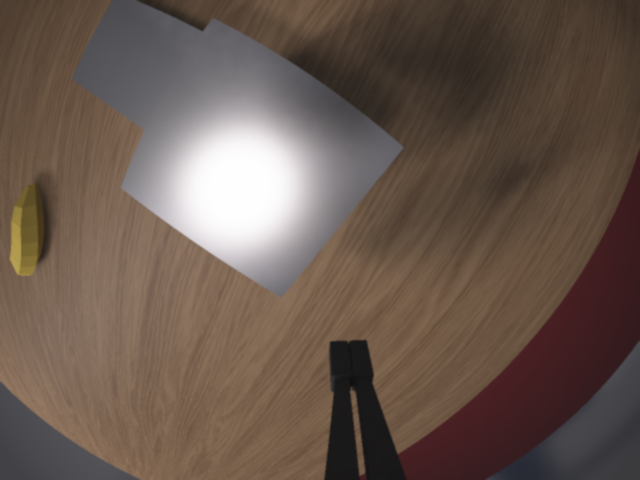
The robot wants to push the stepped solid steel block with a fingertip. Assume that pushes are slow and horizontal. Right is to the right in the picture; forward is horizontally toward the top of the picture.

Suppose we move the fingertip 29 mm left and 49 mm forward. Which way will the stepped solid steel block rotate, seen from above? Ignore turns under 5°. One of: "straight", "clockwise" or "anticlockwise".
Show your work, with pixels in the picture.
The push goes from (347, 348) to (250, 214).
In the picture, it goes mostly up.
The center of mass is at (224, 118). Projected to the push's height, it's at (183, 115).
The push's line passes through the center of mass.
Pushing up, through the center of mass, slides it with almost no turn.
Answer: straight

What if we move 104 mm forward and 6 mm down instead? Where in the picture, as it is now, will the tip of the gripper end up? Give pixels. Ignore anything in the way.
(355, 19)

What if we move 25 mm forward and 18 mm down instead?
(346, 262)

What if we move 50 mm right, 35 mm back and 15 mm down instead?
(439, 369)

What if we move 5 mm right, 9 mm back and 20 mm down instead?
(353, 329)

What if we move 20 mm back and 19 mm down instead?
(341, 350)

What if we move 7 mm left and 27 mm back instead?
(327, 393)

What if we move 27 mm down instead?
(342, 304)

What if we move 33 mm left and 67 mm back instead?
(274, 433)
